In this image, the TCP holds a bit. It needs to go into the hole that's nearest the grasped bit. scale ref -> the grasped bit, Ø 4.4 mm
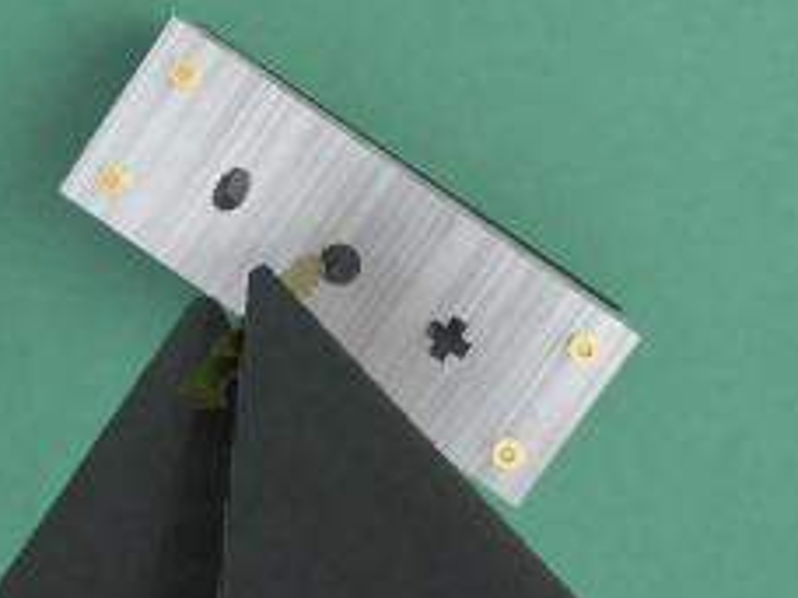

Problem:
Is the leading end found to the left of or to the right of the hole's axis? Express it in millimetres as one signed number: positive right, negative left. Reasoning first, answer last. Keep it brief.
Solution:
Leading end at (309, 268), hole at (339, 264)
Gap along the axis ≈ 5.0 mm
Pushed straight in, it lands at (312, 263)
Its miss has a component of 27.4 px left
Scale that way ≈ 7.41 px/mm
Offset = 27.4 / 7.41 = 3.7 mm
Answer: -3.7
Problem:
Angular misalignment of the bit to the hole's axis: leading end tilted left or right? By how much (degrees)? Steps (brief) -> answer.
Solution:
Leading end at (309, 268)
50 mm back along its center line: (230, 361)
If it were straight, that would be at (268, 343)
The difference has a component of 38.8 px left
At about 10.75 px/mm, that's 38.8 / 10.75 = 3.6 mm
Its rear end leans asin(3.6 / 50) = 4° that way, so its leading end points right
Answer: right, 4 deg
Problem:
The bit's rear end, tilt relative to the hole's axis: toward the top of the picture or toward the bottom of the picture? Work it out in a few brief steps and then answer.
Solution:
Leading end at (309, 268)
50 mm back along its center line: (230, 361)
If it were straight, that would be at (268, 343)
The difference has a component of 19.8 px toward the bottom of the picture
At about 10.66 px/mm, that's 19.8 / 10.66 = 1.9 mm
Its rear end leans asin(1.9 / 50) = 2° that way, so its leading end points toward the top of the picture
Answer: down
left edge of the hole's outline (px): (318, 264)
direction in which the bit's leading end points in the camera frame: [0.15, -0.12, 0.98]
